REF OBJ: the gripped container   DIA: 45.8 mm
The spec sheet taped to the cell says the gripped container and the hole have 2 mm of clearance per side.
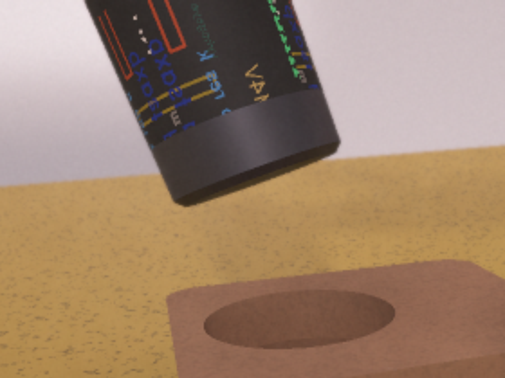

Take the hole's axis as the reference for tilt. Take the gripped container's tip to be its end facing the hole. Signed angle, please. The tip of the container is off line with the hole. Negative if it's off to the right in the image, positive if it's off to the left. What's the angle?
-16°
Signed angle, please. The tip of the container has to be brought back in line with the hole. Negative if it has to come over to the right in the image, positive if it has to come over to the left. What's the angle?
16°
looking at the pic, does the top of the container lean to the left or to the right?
left
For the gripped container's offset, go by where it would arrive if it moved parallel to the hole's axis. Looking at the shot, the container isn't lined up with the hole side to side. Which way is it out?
Left
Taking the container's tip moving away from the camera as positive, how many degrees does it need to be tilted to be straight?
9°
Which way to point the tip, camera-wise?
Away from the camera.
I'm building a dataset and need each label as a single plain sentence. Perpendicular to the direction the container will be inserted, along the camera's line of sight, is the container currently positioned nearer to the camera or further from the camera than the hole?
It is positioned further from the camera.
